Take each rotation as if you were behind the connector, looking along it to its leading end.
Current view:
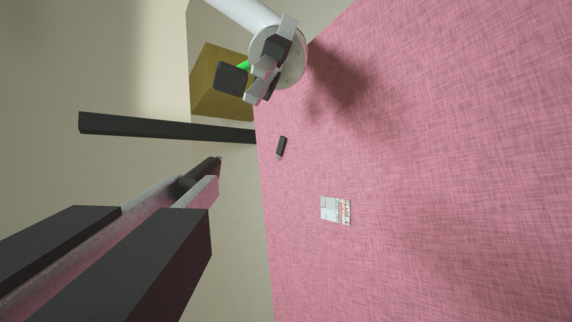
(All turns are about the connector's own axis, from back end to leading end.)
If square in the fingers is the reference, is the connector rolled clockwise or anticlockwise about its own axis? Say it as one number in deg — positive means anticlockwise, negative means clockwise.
-12
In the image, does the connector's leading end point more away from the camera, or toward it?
Away
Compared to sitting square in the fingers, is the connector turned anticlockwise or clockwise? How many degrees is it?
12° clockwise
